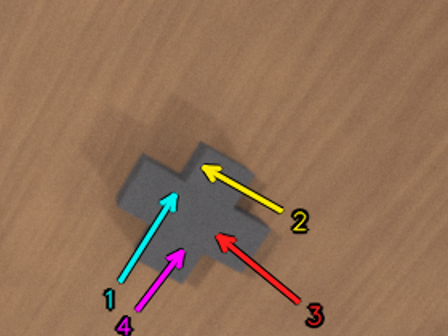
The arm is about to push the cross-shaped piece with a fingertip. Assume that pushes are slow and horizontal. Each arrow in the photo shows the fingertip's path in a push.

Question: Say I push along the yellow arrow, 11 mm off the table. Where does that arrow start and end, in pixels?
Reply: From (280, 210) to (204, 167)

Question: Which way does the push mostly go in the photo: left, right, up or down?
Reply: left

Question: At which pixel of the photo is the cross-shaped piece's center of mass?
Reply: (191, 212)

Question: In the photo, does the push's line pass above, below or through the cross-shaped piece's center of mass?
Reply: Above it

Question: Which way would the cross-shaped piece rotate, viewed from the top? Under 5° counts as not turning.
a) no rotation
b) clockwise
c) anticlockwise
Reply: c
